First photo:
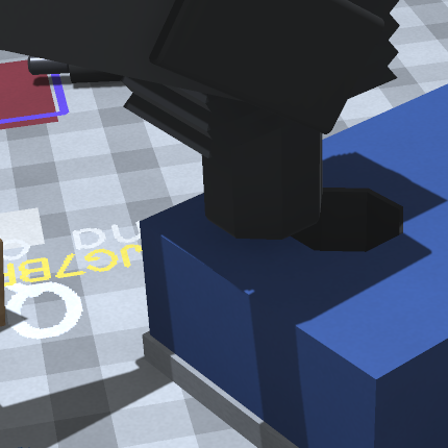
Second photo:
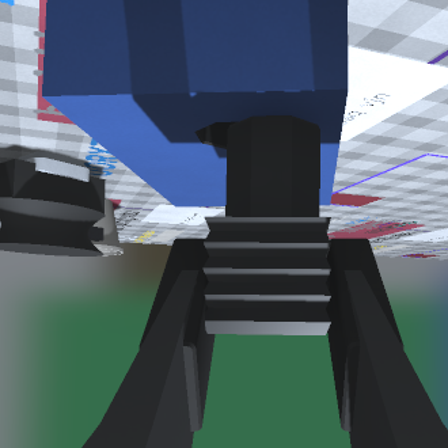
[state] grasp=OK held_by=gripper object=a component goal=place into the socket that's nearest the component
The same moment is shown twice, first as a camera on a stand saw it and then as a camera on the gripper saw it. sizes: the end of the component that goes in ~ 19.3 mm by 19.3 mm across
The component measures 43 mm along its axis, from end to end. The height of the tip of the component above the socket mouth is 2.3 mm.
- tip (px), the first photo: [264, 209]
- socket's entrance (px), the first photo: [342, 218]
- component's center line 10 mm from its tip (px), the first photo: [263, 158]
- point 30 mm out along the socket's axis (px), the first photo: [344, 57]
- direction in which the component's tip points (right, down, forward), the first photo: [0.05, 0.81, 0.58]
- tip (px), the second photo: [274, 131]
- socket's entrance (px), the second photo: [241, 136]
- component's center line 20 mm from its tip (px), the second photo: [273, 222]
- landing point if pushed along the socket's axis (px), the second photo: [274, 120]
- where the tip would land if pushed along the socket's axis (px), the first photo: [264, 220]

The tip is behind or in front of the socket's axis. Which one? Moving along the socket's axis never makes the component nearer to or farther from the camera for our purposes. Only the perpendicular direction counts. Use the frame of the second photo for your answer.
in front

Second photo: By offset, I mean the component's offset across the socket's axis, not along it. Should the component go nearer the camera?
No

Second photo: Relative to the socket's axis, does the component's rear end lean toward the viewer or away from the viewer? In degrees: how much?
toward, 0.1 deg

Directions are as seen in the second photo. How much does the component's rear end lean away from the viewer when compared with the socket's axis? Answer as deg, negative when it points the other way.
-0.1
